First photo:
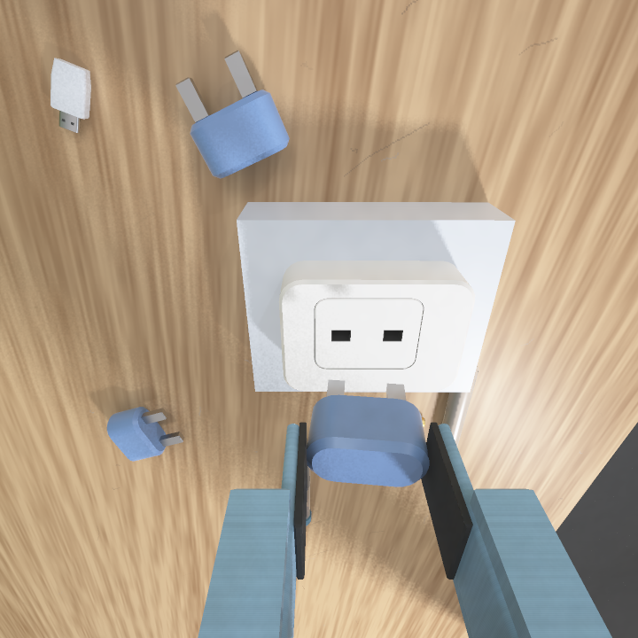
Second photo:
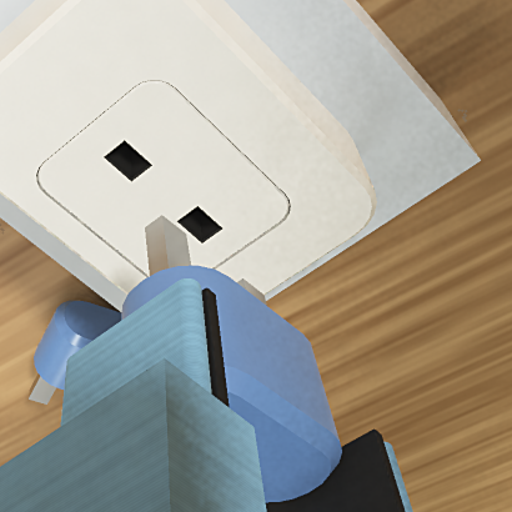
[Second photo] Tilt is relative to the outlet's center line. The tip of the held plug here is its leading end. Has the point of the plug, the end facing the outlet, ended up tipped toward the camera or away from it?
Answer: Toward the camera

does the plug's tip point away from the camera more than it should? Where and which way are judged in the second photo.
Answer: no

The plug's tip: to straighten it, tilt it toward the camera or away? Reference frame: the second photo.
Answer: Away, by 5°.

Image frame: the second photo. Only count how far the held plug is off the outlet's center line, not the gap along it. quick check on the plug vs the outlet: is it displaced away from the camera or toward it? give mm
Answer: toward the camera, 1.9 mm

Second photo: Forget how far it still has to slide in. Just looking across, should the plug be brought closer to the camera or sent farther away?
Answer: farther away

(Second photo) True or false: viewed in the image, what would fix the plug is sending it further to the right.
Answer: False

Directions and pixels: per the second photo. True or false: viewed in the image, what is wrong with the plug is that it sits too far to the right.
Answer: True

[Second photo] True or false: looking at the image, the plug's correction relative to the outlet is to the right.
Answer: False

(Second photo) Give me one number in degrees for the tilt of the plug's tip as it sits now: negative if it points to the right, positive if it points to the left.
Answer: +3°
